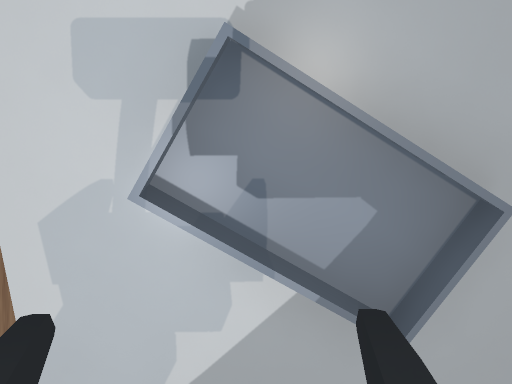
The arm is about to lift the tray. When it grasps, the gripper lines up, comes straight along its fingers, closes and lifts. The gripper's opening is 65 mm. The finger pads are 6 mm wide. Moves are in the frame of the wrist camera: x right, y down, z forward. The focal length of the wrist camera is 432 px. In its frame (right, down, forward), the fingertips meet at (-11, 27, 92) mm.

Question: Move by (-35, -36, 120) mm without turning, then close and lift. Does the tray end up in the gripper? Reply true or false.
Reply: true

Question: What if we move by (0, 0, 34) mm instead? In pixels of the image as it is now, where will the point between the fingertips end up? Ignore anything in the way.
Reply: (219, 284)

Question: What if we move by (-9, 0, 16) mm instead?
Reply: (175, 299)
